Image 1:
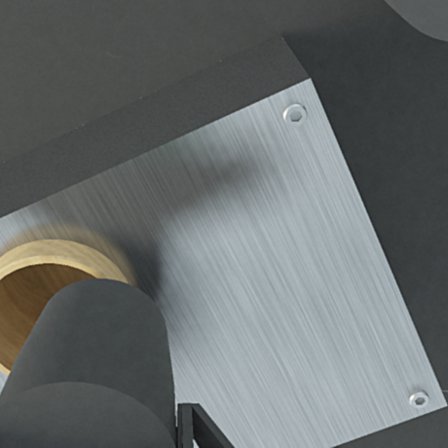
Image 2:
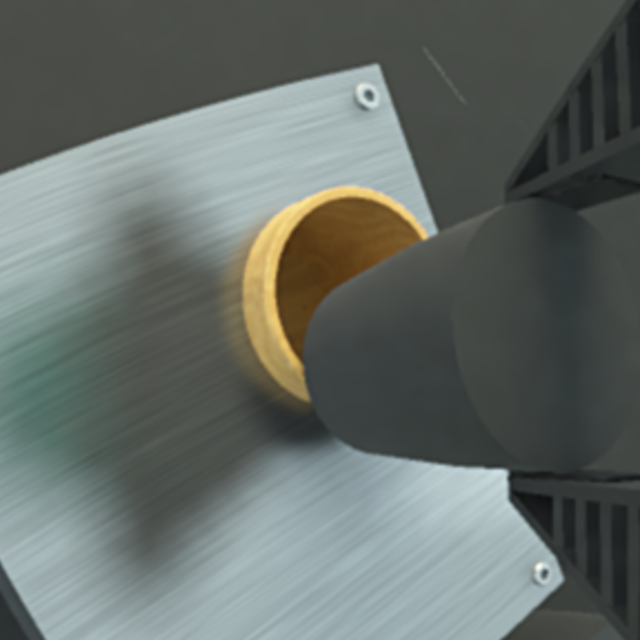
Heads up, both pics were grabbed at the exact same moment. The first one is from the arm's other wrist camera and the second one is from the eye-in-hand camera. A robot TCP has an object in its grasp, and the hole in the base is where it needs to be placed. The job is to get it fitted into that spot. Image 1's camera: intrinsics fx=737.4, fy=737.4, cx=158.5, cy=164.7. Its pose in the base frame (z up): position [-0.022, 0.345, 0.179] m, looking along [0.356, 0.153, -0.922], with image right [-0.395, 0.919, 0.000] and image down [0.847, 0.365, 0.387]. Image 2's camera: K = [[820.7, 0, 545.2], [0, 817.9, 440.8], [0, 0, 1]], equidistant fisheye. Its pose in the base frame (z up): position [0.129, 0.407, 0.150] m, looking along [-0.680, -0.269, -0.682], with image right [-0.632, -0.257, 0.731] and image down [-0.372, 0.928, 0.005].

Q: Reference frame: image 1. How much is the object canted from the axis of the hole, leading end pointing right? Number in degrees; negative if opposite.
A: 2
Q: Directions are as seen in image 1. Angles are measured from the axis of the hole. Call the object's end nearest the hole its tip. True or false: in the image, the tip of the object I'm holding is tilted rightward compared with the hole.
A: True
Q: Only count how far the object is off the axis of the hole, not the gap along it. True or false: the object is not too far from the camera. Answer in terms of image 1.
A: True
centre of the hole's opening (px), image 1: (52, 326)
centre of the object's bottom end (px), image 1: (103, 333)
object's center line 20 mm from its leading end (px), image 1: (90, 398)
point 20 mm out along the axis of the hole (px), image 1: (38, 388)
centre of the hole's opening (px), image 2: (363, 294)
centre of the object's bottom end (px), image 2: (380, 365)
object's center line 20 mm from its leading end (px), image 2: (469, 349)
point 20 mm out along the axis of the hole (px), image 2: (447, 275)
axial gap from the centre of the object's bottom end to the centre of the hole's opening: 3.5 mm
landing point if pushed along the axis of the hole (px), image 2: (366, 366)
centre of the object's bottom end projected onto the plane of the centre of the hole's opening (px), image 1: (104, 323)
